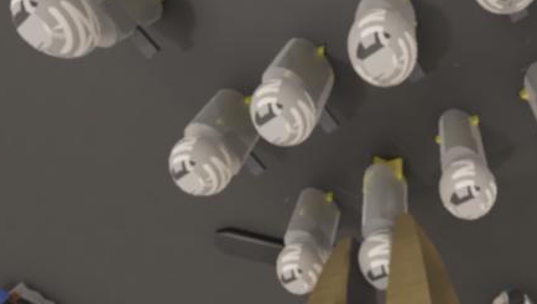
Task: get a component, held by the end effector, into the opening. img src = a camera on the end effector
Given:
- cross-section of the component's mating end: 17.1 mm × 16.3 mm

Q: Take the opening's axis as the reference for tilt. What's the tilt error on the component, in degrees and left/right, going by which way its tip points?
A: 4° left
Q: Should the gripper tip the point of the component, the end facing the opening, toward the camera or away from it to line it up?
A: Away from it
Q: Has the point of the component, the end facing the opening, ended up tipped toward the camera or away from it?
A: Toward the camera
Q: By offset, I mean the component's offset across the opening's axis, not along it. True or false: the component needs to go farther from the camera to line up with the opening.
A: True
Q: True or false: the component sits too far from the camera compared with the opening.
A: False
